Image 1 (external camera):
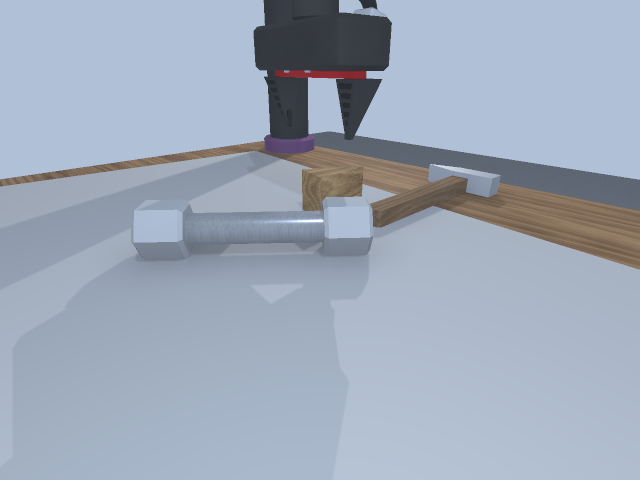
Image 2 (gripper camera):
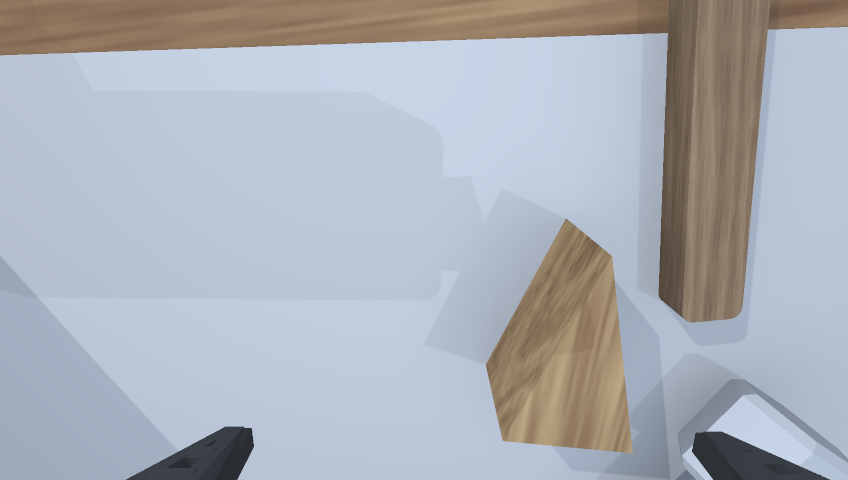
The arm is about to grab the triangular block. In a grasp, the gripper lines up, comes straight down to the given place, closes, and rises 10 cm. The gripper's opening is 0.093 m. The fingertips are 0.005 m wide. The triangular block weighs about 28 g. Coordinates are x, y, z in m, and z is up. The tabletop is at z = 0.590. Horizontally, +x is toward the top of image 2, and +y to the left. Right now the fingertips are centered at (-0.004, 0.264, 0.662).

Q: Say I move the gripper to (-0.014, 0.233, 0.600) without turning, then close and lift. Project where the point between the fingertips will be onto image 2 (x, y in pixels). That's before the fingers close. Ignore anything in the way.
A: (545, 340)

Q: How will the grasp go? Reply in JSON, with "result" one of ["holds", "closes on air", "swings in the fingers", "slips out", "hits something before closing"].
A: {"result": "holds"}

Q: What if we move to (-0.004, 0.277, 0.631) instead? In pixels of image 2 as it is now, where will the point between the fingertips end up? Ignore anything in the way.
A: (414, 361)

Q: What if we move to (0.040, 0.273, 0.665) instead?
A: (430, 248)
